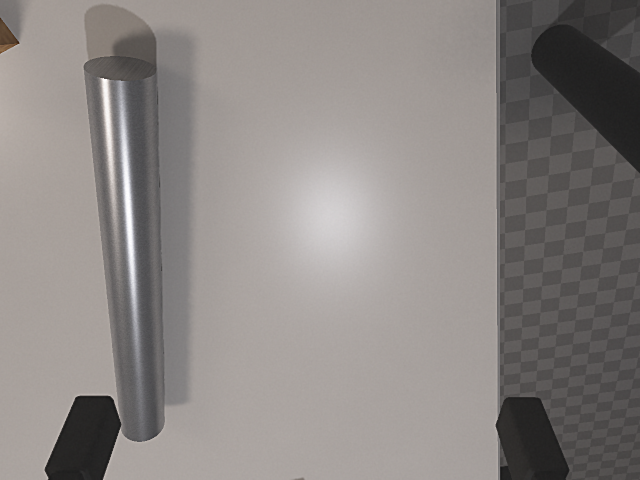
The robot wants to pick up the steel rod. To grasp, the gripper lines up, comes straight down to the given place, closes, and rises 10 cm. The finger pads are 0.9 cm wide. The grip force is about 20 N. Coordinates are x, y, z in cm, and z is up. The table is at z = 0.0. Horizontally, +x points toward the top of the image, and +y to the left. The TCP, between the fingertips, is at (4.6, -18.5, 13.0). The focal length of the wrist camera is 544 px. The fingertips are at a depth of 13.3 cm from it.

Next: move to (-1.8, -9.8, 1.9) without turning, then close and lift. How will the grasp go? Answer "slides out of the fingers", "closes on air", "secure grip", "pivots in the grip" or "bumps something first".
slides out of the fingers

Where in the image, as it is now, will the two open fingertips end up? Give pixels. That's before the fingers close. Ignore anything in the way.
(30, 301) and (227, 302)

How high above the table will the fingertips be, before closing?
1.9 cm

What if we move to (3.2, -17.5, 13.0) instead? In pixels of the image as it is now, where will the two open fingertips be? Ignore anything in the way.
(92, 444) and (451, 445)

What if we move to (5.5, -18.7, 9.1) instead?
(157, 280) and (474, 282)

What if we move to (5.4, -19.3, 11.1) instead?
(161, 332) and (513, 334)

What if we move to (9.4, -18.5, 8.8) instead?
(124, 153) and (490, 157)

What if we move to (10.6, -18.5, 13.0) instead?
(44, 201) and (560, 206)

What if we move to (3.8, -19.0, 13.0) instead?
(143, 429) and (511, 430)

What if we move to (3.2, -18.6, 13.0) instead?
(133, 444) and (491, 445)

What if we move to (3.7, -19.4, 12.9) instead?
(161, 432) and (525, 433)
